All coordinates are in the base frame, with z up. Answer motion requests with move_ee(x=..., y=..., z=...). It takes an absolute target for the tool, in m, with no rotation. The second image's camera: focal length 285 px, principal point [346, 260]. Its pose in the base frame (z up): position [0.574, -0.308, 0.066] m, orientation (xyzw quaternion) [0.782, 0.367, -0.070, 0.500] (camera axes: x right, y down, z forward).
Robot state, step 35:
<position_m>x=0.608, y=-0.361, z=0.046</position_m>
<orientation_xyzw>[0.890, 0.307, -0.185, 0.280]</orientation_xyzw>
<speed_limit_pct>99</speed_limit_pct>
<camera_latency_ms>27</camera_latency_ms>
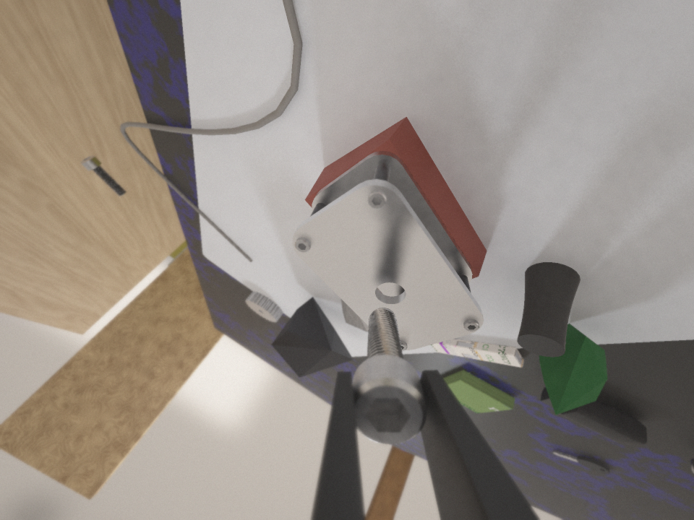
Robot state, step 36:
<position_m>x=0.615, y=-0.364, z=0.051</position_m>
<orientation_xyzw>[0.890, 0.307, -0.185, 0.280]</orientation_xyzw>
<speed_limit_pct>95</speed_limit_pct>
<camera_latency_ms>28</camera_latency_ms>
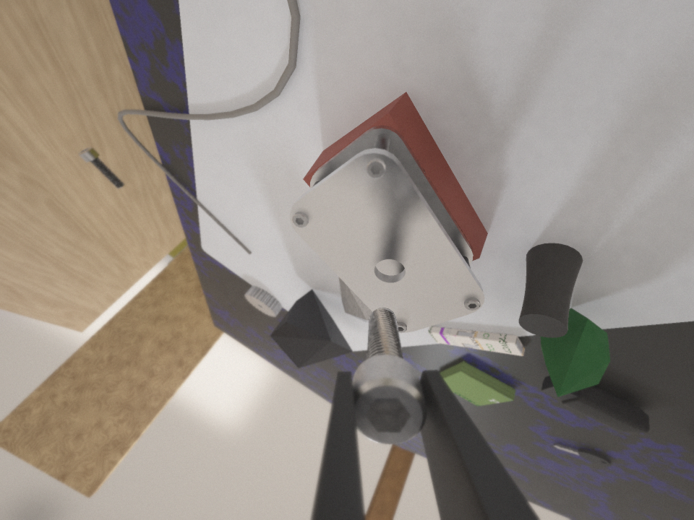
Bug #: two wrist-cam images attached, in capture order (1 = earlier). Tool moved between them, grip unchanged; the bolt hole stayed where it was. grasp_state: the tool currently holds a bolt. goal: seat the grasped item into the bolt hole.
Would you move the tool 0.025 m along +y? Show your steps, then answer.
Now at x=0.615, y=-0.364, z=0.051
Move by x=0.000, y=0.025, z=0.000
x: 0.615 + 0.000 = 0.615
y: -0.364 + 0.025 = -0.339
z: 0.051 + 0.000 = 0.051
Final answer: move_ee(x=0.615, y=-0.339, z=0.051)
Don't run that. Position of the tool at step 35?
x=0.608, y=-0.361, z=0.046
